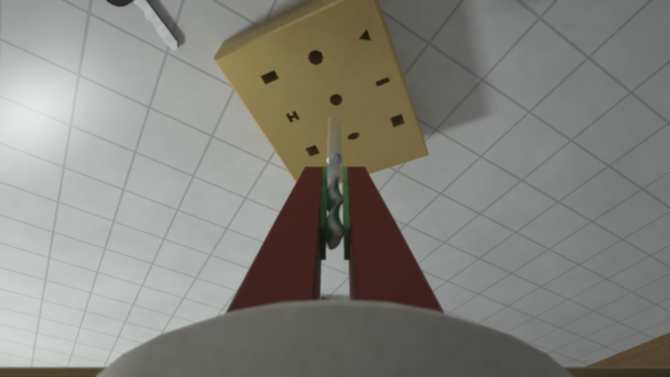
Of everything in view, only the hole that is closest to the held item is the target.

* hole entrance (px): (336, 99)
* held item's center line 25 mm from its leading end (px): (335, 148)
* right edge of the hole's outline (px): (342, 100)
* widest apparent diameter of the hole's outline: 13 px
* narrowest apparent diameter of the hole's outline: 12 px
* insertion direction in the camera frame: [0.01, -0.67, 0.75]
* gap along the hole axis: 25 mm

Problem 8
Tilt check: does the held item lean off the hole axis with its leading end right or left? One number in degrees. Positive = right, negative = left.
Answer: -1

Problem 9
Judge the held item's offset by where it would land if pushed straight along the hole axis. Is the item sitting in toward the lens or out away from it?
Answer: in

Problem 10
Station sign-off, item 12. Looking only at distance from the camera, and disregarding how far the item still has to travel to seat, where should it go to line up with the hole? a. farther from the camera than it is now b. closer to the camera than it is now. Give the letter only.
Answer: a

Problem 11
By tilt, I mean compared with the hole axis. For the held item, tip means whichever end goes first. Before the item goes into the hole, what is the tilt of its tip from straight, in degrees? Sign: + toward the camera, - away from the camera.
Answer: -7°

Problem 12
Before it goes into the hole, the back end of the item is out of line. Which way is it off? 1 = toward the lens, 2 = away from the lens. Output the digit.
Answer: 1

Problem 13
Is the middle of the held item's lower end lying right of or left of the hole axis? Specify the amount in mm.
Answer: 0 mm
